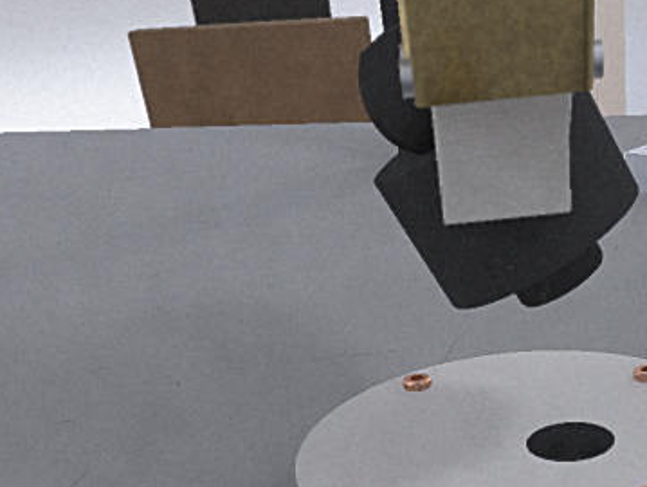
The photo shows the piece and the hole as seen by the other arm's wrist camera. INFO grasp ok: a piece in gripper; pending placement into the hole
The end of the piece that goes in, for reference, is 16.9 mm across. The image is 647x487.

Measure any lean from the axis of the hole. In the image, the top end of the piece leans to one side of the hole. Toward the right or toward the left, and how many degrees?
Toward the left, 27°

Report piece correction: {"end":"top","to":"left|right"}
{"end":"top","to":"right"}
